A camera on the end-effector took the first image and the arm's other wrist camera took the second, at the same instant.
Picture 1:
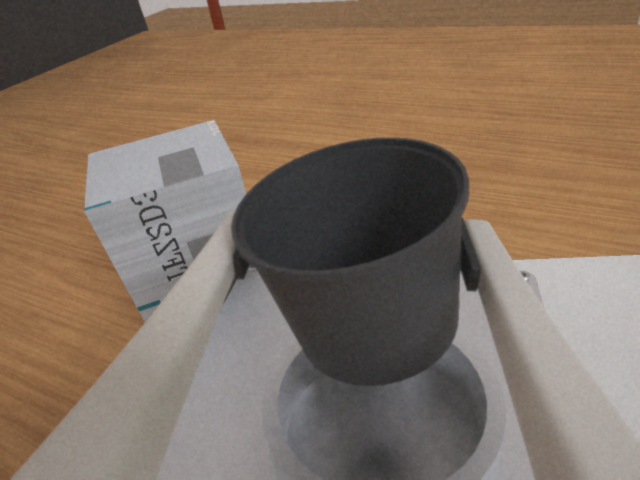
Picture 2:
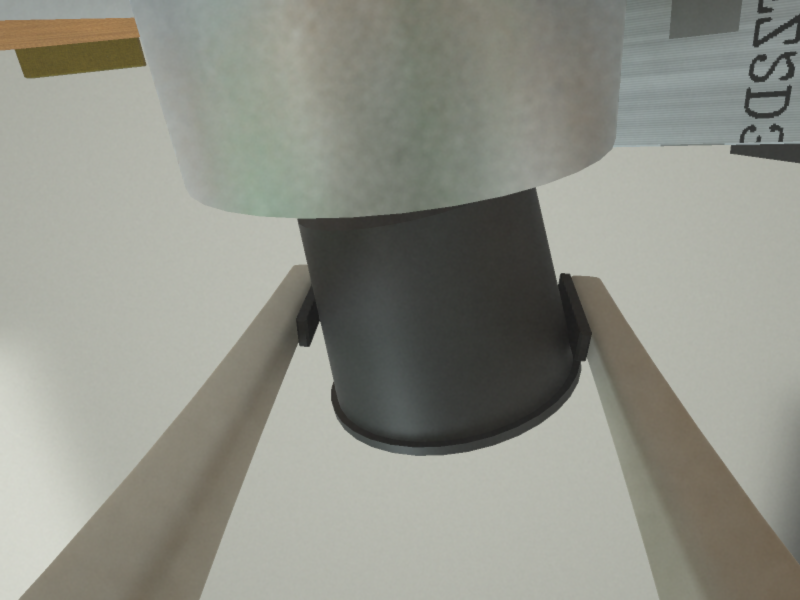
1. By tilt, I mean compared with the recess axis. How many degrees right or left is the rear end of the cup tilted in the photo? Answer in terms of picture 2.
6.9° right.
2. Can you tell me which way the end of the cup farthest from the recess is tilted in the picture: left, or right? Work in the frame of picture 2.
Right
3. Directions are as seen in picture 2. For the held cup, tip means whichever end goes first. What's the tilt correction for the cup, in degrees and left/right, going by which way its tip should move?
6.9° right
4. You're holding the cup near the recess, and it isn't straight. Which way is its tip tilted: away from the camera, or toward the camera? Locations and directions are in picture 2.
away
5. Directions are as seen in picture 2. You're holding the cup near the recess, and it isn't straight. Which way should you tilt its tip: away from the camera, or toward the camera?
toward
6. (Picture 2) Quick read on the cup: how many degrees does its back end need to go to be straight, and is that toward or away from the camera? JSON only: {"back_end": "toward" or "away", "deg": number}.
{"back_end": "away", "deg": 4.1}
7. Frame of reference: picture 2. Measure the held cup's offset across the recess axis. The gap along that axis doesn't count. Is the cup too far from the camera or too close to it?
Too far from the camera, by 16.5 mm.
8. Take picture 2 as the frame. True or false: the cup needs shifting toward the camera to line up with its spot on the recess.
True
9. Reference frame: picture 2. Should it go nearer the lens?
Yes
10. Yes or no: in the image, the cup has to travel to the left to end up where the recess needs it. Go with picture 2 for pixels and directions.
Yes
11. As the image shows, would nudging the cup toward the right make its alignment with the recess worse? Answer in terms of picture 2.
Yes
